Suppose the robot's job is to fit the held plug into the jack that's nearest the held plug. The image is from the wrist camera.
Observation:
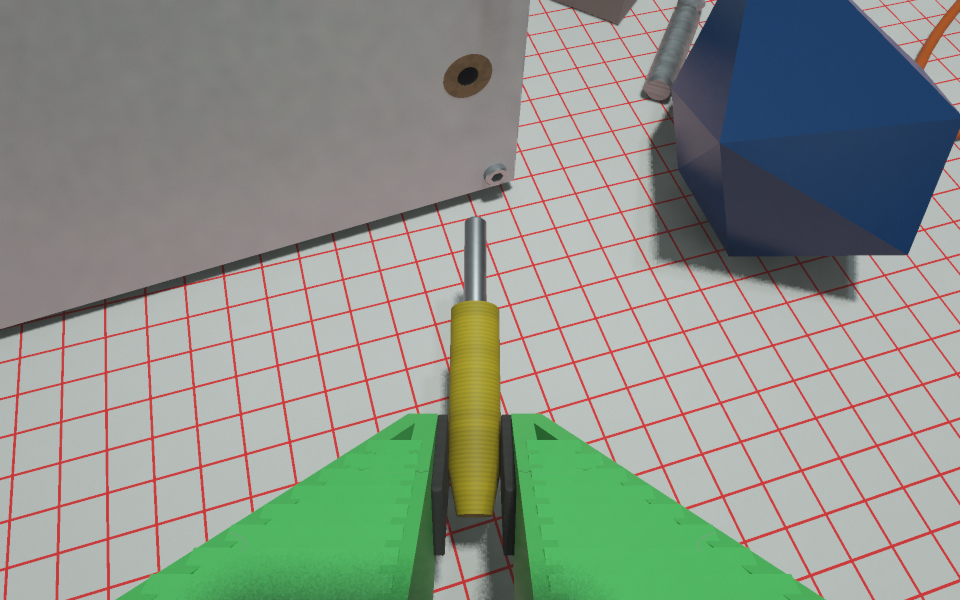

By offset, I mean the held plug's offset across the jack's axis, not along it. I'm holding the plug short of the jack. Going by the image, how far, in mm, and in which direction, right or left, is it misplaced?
10.8 mm, left
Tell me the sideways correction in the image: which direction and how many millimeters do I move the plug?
Right, 10.8 mm
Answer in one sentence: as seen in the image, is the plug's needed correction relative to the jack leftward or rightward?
Its needed correction is rightward.
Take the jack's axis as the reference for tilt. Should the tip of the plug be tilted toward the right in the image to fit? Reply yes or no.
no
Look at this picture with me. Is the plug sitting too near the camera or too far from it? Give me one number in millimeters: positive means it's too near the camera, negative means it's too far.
-7.7 mm
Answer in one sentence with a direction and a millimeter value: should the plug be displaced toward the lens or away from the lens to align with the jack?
It should be displaced 7.7 mm toward the lens.
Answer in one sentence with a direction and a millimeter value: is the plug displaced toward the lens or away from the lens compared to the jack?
It is displaced 7.7 mm away from the lens.
